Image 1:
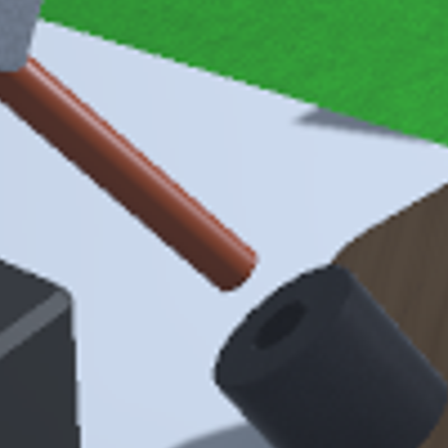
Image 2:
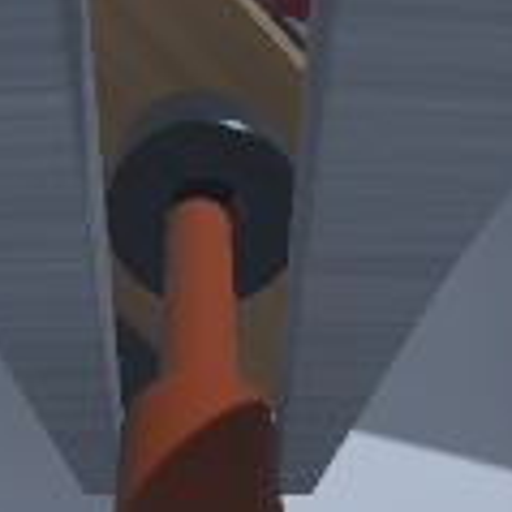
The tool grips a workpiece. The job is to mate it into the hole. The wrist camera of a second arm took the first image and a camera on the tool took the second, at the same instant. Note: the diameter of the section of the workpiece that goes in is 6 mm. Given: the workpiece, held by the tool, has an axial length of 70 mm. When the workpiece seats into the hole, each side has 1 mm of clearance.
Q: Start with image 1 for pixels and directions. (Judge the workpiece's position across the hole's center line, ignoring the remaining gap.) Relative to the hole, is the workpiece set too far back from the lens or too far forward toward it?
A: Too far back from the lens, 1.2 mm.
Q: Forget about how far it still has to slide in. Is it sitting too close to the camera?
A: No
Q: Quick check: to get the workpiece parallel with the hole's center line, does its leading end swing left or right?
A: left
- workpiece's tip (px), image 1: (241, 274)
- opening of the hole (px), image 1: (279, 325)
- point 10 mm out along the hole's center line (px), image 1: (225, 264)
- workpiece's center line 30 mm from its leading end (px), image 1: (51, 109)
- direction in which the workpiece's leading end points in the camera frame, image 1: [0.74, 0.59, 0.34]
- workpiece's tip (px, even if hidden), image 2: (198, 225)
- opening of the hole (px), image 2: (205, 215)
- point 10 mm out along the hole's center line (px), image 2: (209, 241)
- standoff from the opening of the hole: 7.3 mm
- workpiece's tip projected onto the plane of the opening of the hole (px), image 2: (196, 206)
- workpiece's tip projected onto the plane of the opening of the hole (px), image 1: (280, 319)
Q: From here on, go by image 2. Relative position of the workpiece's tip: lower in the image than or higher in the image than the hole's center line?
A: higher
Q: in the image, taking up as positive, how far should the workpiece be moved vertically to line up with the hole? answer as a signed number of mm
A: -0.9 mm
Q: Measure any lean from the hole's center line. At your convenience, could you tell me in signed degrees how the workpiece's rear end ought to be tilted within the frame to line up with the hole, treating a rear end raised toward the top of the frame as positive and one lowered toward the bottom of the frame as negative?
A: +7°
